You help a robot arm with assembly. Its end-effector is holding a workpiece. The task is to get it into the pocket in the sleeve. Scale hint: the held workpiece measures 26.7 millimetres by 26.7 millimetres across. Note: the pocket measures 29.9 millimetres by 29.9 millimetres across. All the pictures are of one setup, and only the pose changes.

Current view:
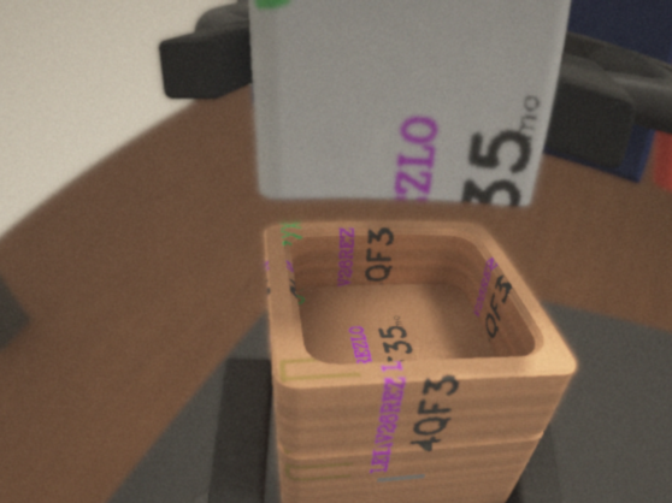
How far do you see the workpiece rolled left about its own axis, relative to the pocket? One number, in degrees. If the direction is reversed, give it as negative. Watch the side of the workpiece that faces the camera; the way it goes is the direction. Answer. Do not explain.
2

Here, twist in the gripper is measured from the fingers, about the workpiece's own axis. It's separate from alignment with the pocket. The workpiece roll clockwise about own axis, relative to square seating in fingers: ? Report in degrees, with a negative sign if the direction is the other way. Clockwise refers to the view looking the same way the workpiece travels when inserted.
-25

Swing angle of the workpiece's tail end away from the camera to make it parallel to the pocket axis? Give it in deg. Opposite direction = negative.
0

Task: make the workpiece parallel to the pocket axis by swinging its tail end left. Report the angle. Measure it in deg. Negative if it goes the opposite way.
0

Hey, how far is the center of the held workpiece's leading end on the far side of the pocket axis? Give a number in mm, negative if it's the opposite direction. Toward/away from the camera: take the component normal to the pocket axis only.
-3

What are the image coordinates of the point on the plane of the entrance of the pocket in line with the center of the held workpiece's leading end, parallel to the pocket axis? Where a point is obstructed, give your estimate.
(369, 287)

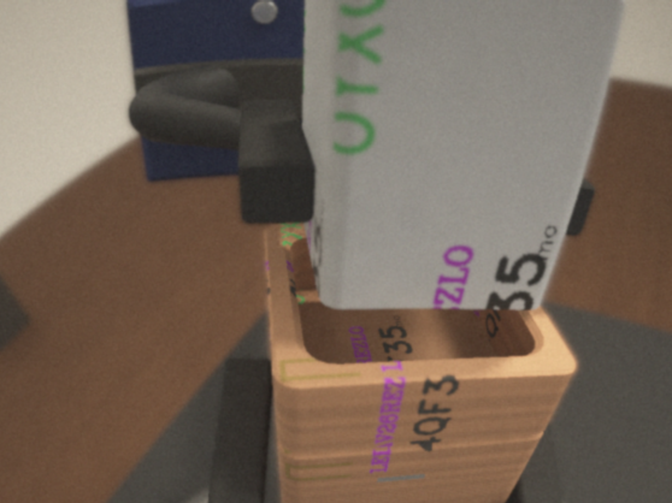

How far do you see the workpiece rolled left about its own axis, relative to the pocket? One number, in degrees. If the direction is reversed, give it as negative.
0

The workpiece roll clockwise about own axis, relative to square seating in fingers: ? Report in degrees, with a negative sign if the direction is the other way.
0

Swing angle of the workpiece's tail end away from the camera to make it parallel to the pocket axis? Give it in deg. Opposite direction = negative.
-1

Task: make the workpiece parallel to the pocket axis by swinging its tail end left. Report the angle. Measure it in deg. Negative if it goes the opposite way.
1

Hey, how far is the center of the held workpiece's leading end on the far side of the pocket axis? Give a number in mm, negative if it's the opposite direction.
-1

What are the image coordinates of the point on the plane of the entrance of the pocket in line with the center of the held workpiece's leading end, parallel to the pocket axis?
(406, 283)

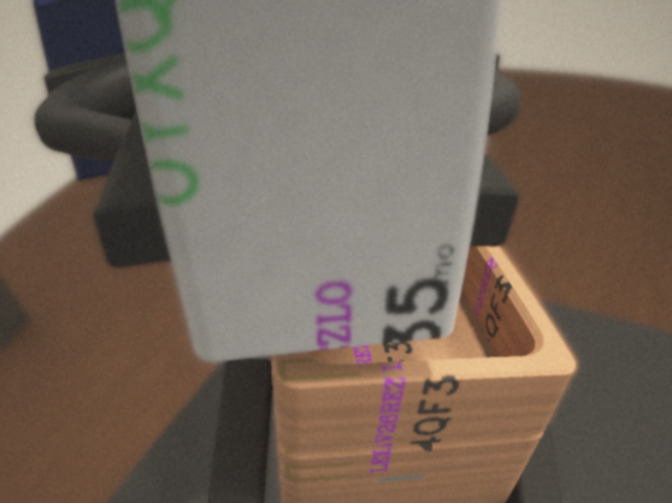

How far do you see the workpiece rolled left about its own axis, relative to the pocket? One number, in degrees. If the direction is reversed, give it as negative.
-1

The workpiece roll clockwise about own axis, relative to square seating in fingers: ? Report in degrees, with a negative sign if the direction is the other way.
0

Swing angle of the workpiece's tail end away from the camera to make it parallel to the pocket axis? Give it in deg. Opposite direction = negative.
2

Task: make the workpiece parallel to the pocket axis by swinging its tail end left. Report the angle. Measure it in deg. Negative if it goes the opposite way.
-2

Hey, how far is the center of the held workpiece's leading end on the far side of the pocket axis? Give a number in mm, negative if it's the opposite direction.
-9

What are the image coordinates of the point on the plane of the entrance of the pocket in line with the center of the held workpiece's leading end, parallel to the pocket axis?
(312, 312)

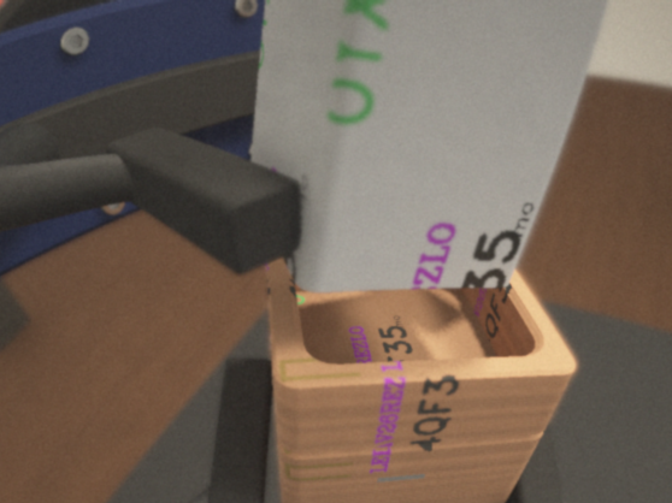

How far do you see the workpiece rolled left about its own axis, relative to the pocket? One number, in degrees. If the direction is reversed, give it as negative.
-11

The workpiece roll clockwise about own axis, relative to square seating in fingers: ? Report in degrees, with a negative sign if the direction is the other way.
23

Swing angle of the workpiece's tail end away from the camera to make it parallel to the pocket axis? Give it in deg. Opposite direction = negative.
-2

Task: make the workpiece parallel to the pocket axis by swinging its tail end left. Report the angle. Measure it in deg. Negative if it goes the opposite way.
7

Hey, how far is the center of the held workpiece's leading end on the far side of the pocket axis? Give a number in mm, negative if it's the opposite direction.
-2

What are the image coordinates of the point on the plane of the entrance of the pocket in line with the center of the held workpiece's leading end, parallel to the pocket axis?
(368, 283)

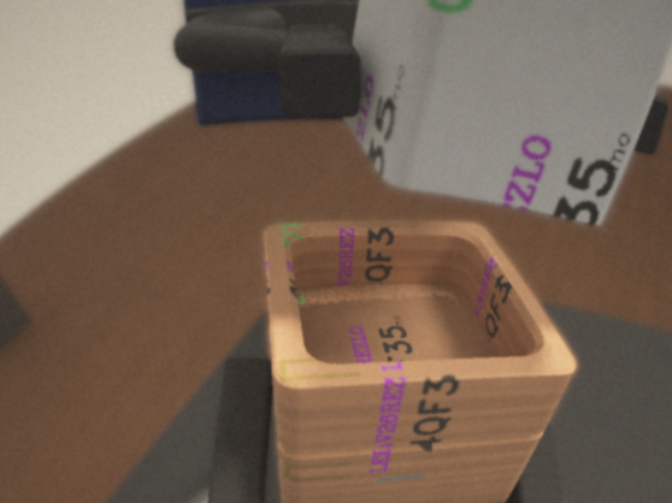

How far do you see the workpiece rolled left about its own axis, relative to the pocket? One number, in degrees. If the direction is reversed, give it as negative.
-1

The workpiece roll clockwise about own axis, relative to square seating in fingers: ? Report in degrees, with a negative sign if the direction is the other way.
-7

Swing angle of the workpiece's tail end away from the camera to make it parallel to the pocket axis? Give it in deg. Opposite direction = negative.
-2

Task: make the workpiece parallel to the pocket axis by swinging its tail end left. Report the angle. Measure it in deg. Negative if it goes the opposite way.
7

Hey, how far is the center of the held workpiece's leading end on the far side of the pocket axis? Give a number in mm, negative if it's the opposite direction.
2

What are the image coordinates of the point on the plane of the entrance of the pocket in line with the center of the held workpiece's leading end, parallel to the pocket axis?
(442, 279)

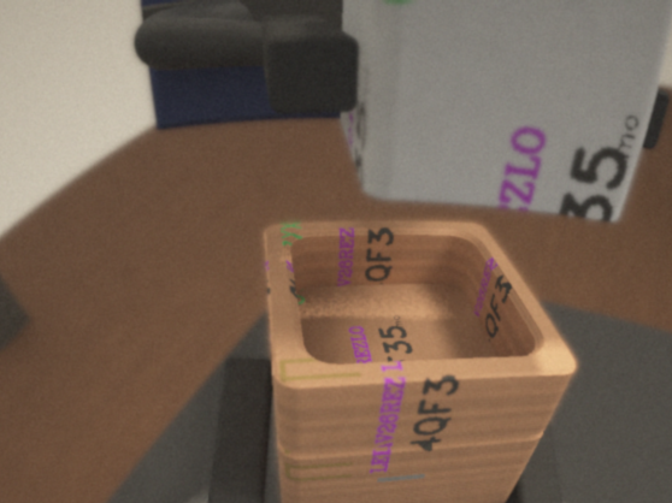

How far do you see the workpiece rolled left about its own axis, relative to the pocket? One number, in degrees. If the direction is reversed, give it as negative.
4

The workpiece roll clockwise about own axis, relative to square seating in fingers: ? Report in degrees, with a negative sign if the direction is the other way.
4

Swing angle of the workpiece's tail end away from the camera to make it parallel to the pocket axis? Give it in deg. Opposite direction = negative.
0

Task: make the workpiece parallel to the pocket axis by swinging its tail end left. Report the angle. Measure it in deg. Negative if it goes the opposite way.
0

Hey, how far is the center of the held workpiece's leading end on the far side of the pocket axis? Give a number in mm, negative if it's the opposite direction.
-2

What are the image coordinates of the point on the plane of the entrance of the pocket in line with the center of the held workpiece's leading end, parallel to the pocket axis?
(442, 297)

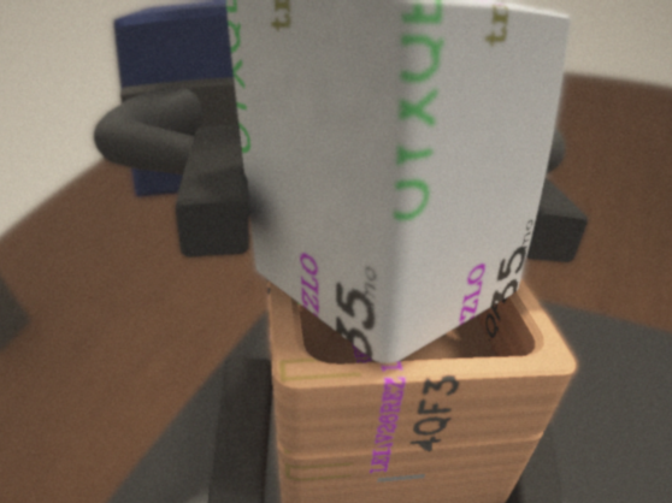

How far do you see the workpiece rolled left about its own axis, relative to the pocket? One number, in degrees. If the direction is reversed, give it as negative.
-32

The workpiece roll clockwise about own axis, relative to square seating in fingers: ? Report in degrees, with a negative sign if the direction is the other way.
-32

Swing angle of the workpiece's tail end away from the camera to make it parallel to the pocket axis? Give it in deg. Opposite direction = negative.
1

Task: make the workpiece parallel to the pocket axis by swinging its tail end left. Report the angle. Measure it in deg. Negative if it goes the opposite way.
-2

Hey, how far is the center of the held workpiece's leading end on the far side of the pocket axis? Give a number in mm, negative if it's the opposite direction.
-1

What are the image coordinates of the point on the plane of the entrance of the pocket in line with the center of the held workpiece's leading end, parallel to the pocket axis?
(386, 282)

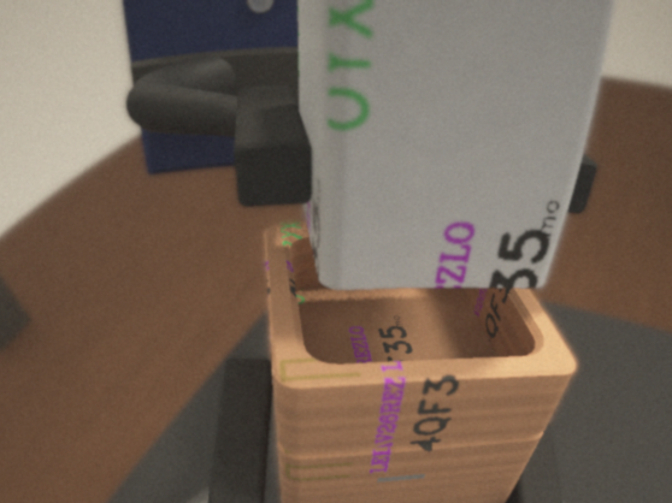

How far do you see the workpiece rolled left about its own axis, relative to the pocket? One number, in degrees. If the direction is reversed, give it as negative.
0

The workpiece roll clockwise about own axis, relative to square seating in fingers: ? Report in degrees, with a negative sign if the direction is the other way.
0

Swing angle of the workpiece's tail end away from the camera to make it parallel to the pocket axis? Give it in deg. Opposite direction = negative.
0

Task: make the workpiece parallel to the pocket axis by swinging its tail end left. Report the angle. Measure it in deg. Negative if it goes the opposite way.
0

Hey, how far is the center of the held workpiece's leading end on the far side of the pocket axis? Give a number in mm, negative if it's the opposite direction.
0

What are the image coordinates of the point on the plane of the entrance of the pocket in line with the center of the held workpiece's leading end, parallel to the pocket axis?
(405, 281)
